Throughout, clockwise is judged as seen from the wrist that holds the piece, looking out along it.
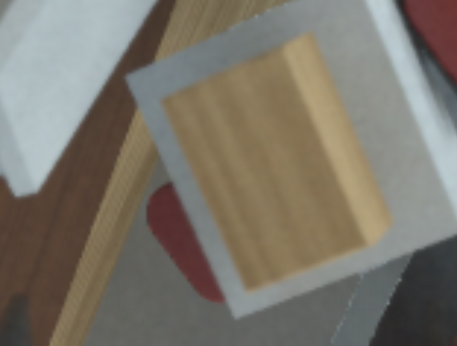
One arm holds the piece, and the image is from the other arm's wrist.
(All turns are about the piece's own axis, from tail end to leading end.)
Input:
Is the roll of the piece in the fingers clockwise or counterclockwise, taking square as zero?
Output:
Counterclockwise
